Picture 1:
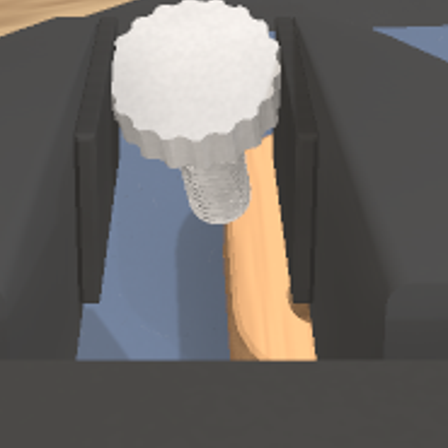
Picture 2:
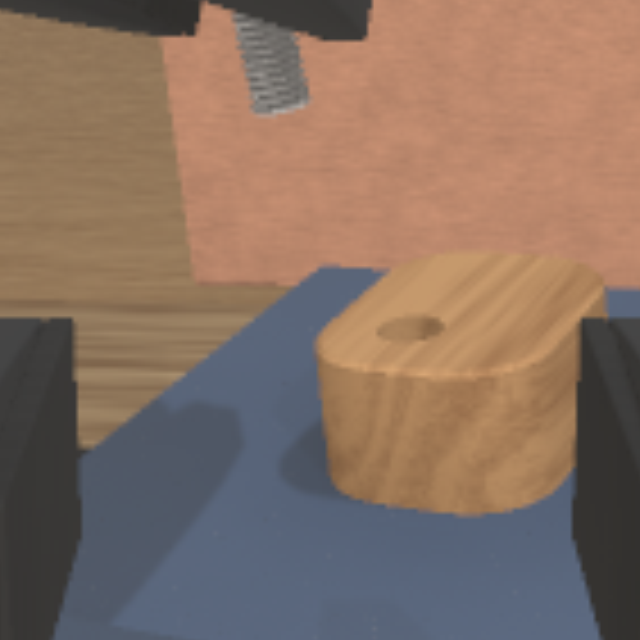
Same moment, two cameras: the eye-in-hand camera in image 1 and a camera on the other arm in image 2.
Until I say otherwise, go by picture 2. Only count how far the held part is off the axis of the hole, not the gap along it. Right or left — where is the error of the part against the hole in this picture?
Left

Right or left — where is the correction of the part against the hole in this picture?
Right

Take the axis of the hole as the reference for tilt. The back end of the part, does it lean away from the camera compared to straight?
Yes

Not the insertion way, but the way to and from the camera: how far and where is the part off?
5.9 mm too far from the camera

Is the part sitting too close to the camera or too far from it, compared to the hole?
Too far

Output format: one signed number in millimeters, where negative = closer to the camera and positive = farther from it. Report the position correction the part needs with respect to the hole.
-5.9

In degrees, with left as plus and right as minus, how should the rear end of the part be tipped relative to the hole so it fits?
-6°
